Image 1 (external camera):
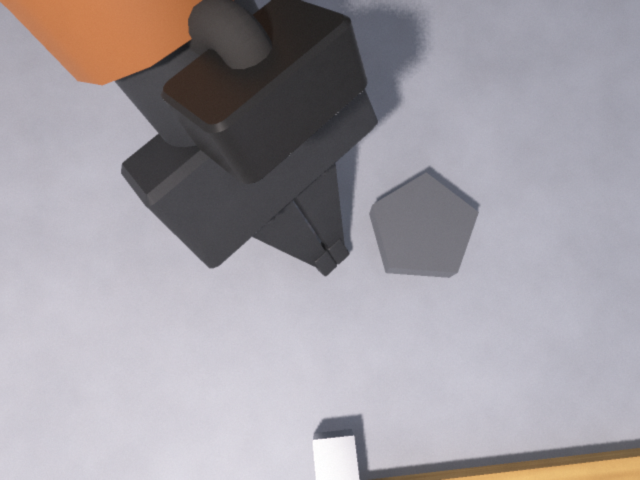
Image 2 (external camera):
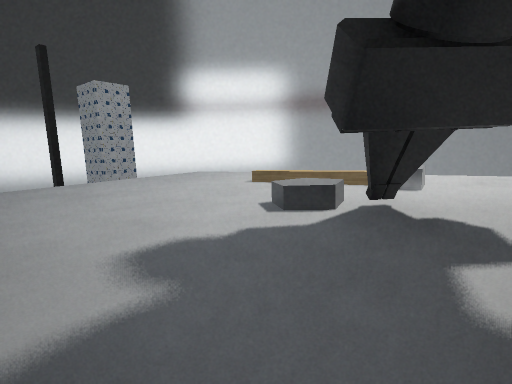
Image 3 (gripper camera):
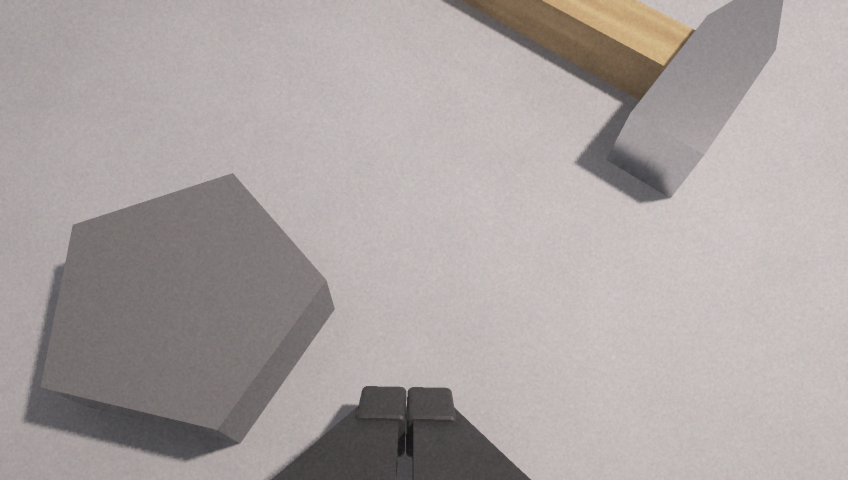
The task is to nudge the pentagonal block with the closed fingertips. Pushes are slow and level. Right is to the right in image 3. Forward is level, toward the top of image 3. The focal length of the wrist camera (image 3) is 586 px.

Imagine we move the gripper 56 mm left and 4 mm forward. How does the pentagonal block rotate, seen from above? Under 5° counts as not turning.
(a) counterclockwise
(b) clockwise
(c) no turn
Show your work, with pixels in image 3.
The push goes from [406, 405] to [159, 384].
In image 3, it goes mostly left.
The center of mass is at [193, 306].
The push's line passes below the center of mass.
Pushing left, below the center of mass, turns it clockwise.
Answer: b

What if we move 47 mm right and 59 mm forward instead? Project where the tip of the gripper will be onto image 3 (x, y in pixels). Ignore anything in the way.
[581, 187]

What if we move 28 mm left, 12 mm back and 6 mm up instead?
[270, 459]
